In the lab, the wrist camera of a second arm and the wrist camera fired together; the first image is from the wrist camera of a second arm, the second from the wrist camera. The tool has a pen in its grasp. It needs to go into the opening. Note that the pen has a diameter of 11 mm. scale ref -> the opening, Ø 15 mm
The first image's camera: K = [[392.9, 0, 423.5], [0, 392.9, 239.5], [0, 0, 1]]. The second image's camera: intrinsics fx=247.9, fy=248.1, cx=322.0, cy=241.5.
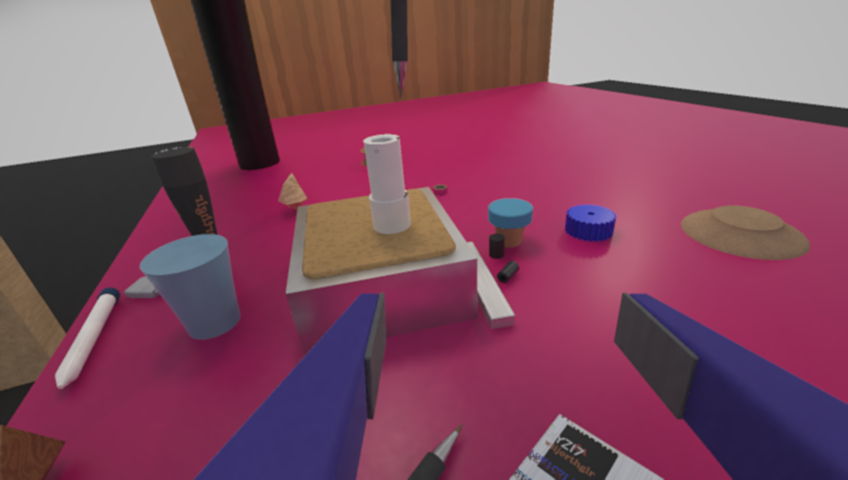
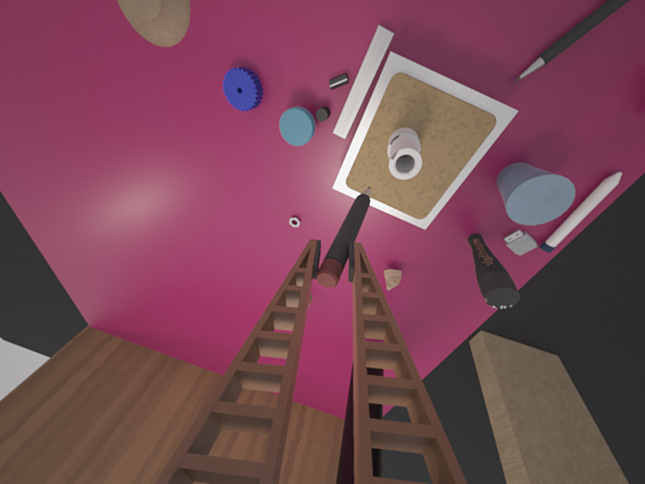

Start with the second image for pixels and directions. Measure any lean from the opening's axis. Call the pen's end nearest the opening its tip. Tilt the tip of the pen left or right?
Left

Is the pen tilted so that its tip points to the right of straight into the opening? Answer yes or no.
yes

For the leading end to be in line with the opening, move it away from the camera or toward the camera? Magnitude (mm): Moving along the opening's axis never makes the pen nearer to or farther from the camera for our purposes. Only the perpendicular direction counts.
toward, 9.8 mm

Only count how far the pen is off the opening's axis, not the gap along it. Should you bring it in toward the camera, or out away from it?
In toward the camera

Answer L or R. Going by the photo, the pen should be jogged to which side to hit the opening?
R

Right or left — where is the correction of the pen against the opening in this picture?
Right

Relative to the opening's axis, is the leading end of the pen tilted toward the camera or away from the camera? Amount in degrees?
toward, 1.3°
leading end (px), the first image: (400, 97)
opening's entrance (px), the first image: (381, 139)
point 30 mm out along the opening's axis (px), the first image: (375, 93)
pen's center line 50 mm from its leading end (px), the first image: (399, 17)
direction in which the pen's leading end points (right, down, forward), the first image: [0.00, 0.91, 0.41]
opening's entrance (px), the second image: (405, 164)
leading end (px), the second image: (369, 186)
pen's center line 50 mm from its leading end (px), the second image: (353, 220)
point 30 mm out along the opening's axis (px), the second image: (406, 178)
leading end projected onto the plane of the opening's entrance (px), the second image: (371, 176)
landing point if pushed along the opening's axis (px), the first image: (404, 129)
